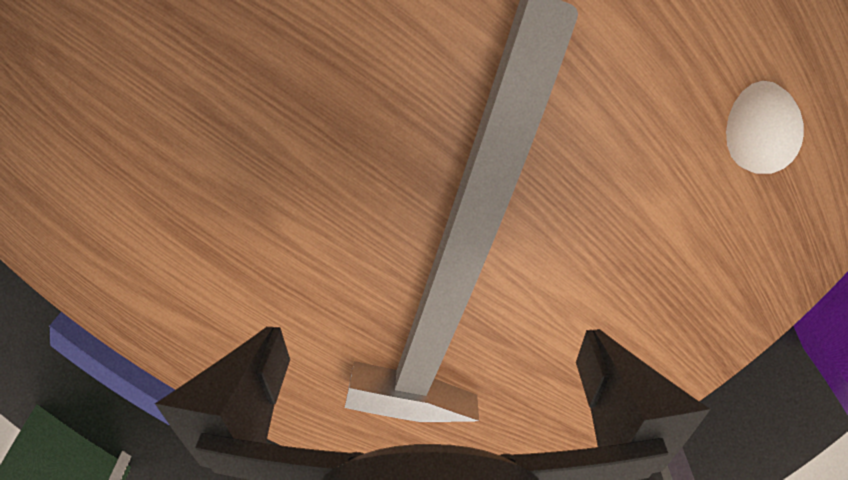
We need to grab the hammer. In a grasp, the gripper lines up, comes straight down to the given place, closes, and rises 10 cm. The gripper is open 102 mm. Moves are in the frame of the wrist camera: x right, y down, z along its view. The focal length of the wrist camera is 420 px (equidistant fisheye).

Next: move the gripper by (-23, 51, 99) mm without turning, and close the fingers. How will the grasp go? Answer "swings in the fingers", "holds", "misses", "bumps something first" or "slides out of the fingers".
holds

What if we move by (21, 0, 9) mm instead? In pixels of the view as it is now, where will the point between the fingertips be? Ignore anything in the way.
(491, 341)

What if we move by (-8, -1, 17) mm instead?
(410, 334)
